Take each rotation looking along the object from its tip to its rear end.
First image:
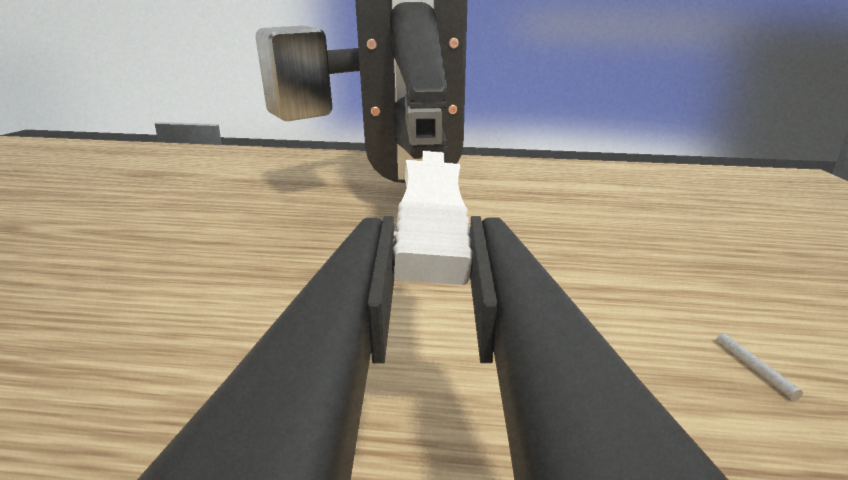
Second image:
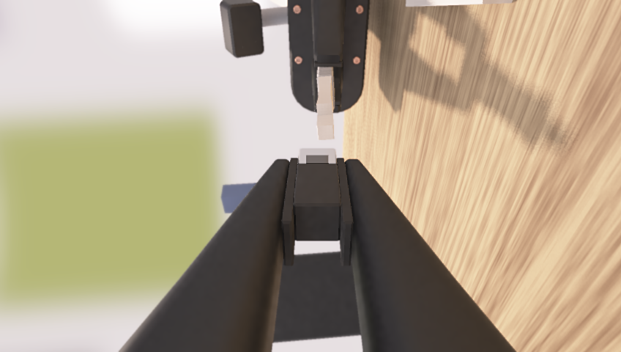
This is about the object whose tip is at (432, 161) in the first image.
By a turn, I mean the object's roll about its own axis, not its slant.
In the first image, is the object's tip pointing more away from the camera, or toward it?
Away
